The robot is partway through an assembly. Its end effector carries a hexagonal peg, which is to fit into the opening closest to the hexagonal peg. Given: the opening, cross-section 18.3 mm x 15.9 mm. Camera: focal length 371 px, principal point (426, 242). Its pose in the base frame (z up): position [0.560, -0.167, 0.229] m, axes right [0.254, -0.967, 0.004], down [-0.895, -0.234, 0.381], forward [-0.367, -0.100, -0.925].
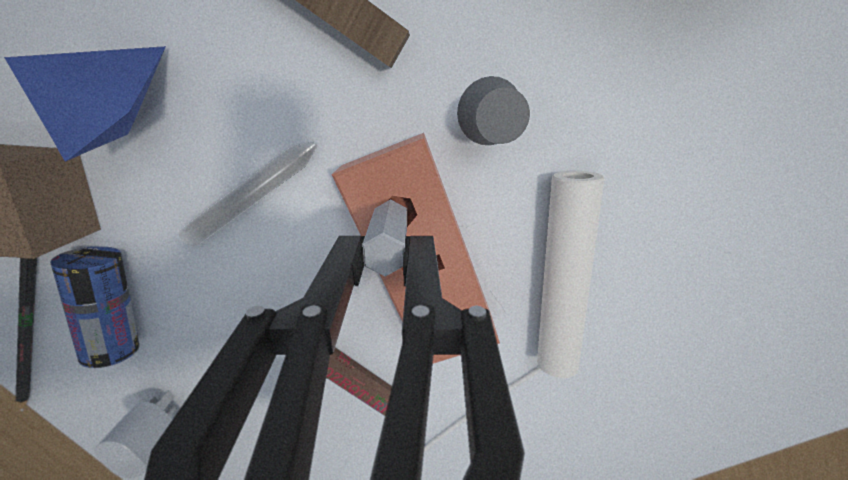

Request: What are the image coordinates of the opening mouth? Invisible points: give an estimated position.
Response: (399, 212)

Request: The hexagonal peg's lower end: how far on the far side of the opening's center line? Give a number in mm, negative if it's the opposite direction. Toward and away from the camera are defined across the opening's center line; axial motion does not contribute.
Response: 2.7

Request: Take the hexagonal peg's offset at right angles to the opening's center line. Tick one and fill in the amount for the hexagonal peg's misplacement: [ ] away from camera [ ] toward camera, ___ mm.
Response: Away from camera, 2.7 mm

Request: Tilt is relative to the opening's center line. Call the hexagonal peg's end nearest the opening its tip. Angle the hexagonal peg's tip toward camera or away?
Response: toward

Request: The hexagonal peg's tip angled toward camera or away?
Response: away

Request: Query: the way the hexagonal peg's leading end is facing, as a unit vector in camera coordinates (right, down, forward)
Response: [-0.03, -0.36, 0.93]

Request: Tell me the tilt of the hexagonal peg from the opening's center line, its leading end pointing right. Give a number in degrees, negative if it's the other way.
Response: -1.5

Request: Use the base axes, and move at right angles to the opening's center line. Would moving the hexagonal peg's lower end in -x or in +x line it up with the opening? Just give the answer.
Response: +x

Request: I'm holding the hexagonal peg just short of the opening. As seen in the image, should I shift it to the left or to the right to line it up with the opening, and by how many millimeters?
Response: To the right, 3.4 mm

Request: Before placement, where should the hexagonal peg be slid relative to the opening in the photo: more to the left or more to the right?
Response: It should be slid more to the right.

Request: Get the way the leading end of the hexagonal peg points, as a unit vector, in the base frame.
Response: [-0.03, 0.03, -1.00]

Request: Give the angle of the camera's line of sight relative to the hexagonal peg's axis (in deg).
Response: 17.6°

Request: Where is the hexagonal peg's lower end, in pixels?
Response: (391, 216)

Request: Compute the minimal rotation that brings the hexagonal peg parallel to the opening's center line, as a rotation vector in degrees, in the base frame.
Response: [-1, -2, 0]

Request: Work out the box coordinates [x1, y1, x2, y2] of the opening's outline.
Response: [381, 195, 416, 228]

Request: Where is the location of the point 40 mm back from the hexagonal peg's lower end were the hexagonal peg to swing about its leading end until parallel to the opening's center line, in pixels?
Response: (382, 248)

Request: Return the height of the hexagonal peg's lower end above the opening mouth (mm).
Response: 1.6 mm

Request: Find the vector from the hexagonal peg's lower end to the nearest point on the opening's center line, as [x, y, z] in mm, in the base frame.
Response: [2.7, -3.4, 0.0]

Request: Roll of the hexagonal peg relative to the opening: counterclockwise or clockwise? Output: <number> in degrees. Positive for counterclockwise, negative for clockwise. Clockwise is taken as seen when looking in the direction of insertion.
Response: -20.8

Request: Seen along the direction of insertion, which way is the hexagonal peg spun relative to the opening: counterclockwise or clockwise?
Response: It's spun clockwise.

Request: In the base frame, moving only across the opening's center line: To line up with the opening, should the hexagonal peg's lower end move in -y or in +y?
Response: -y
